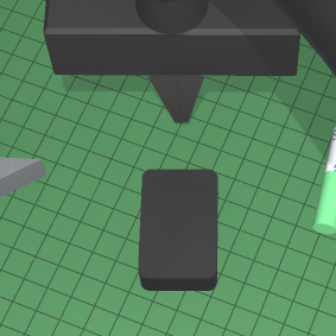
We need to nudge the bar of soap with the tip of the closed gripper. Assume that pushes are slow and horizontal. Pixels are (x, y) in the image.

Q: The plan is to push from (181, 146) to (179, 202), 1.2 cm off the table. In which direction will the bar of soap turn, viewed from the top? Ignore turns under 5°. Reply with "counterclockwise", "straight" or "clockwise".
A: straight
